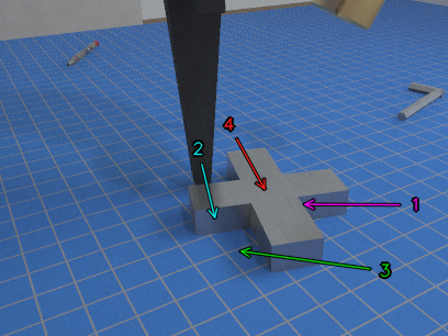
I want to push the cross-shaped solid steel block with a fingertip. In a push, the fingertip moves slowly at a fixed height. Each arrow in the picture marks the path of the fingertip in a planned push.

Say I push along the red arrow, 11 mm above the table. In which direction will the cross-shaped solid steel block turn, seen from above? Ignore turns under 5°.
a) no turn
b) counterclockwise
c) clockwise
a
